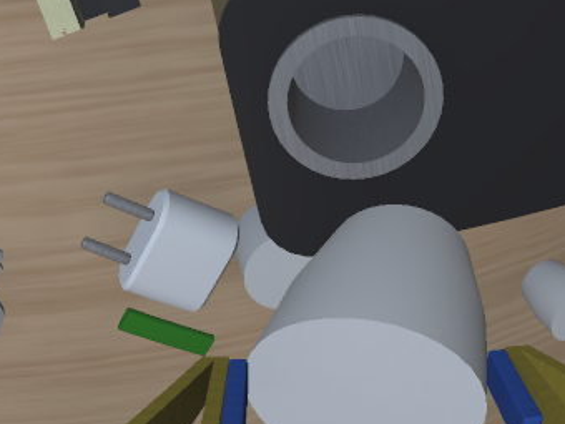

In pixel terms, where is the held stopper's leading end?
(398,262)
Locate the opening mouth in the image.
(356,102)
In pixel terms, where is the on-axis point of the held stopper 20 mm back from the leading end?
(377,348)
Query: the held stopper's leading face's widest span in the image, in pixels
141
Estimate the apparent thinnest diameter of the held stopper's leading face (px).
108
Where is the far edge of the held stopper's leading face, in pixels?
(409,314)
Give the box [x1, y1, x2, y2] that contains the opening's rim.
[287, 35, 424, 163]
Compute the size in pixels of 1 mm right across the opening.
4.7
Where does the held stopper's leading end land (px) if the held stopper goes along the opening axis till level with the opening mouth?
(372,147)
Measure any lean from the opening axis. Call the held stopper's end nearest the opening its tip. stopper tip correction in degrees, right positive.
-16
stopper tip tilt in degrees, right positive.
16
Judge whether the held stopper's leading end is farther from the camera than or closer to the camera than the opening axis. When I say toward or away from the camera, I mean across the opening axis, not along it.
Farther
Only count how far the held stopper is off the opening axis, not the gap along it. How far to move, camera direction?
11.5 mm toward the camera.
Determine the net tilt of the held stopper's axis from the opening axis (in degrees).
16
